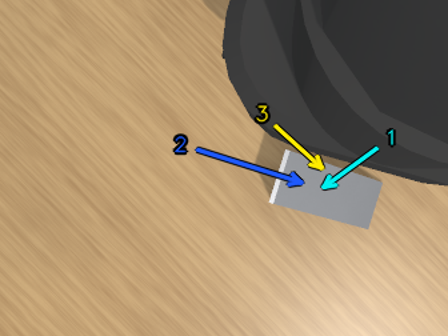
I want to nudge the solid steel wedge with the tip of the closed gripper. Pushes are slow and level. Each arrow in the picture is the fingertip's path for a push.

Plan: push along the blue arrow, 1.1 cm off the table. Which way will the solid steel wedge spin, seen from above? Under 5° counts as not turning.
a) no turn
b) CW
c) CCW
a
